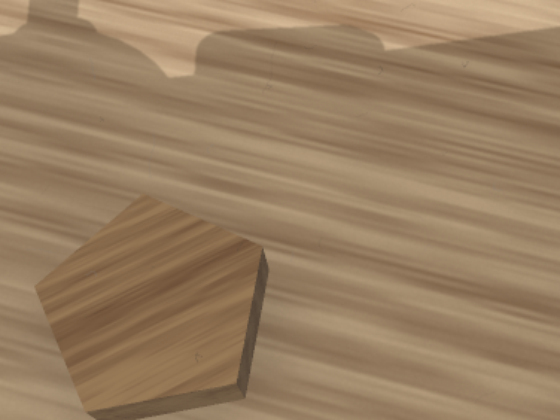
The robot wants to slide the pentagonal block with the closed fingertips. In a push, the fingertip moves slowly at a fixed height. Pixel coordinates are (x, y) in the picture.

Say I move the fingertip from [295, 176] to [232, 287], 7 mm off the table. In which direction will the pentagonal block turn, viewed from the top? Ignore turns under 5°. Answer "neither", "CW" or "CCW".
CW

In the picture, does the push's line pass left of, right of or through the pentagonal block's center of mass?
Right of it

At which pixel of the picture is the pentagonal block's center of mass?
[160, 311]

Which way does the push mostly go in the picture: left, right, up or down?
down
